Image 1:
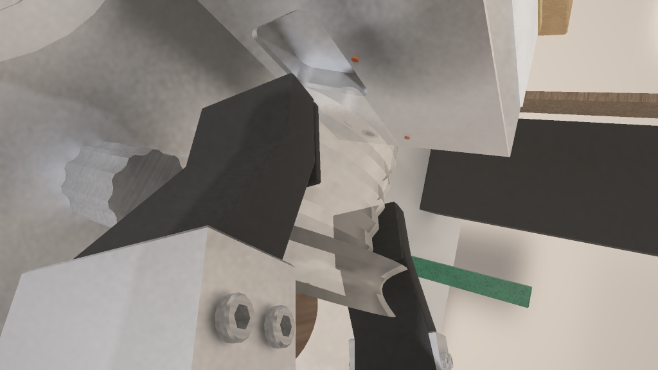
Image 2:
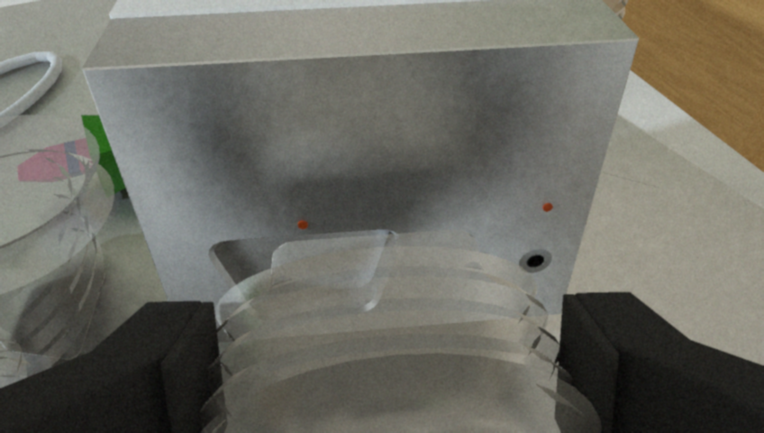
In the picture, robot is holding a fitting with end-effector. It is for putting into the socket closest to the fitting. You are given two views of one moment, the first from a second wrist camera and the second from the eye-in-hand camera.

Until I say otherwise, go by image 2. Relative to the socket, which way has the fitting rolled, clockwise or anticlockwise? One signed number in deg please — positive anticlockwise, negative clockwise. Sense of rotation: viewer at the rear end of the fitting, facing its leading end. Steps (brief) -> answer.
Across its leading end, its midline runs from (285, 284) to (464, 270)
Matched to the socket, that would run from (285, 283) to (464, 271)
So it's rolled about 0°
Answer: 0
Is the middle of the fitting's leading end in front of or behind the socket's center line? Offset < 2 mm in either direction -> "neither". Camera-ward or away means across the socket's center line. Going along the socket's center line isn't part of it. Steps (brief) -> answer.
Image 2: leading end at (375, 277), socket at (309, 278)
Image 1: leading end at (348, 118), socket at (308, 60)
Let g be the gap along the axis, d the offset away from image 2's camera, and s the offset to the right in image 2
s ≈ 13.1 mm
In image 2 it looks 0.0 mm out along the axis: 0.73 g + 0.69 d - 0.05 s = 0.0
In image 1 it looks 16.7 mm across the axis (right is positive): -0.76 d + 0.65 s = 16.7
Solving: g = 11.1 mm, d = -10.8 mm
Answer: In front
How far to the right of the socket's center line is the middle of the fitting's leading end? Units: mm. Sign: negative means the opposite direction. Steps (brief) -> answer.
Leading end at (375, 277), socket at (309, 278)
Gap along the axis ≈ 11.0 mm
Pushed straight in, it lands at (370, 237)
Its miss has a component of 63.3 px to the right
Scale that way ≈ 4.83 px/mm
Offset = 63.3 / 4.83 = 13.1 mm
Answer: 13.1
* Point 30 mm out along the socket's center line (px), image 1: (275, 154)
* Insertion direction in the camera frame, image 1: [0.29, -0.93, 0.21]
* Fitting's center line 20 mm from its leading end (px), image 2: (385, 365)
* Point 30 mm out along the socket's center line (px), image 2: (310, 403)
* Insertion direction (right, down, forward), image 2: [-0.10, -0.65, 0.75]
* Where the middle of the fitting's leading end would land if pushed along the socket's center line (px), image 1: (358, 85)
